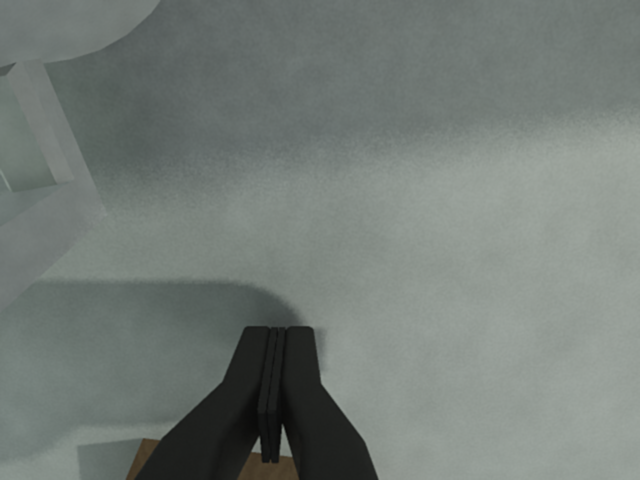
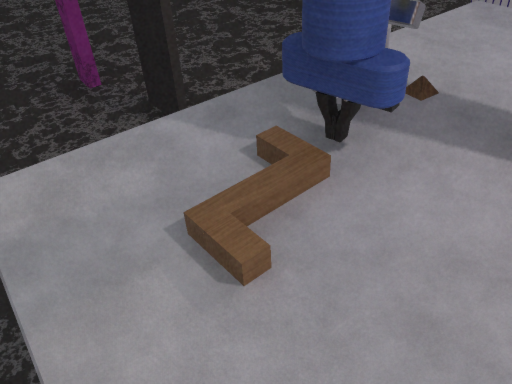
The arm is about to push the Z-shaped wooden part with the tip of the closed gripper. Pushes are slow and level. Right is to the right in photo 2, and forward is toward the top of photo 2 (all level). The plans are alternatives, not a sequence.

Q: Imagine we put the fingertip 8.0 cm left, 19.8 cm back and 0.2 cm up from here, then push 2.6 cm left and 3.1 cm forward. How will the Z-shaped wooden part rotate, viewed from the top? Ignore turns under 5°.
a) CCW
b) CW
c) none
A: b

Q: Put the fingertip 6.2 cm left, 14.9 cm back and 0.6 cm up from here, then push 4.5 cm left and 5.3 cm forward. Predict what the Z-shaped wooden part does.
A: It slides, and turns clockwise by about 25° (seen from above).

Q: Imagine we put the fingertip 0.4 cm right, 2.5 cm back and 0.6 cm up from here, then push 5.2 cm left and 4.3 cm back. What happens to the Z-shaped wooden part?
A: It slides along with almost no turn.

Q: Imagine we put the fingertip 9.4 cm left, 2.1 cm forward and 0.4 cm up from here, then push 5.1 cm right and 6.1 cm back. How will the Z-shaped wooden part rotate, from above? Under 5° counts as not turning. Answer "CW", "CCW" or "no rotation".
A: CW

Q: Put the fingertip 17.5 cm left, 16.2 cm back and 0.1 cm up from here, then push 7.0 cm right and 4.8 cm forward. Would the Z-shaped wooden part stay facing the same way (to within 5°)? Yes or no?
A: Yes

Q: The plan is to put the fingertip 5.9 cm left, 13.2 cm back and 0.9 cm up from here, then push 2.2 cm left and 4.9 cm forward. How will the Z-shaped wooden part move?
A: It slides along with almost no turn.
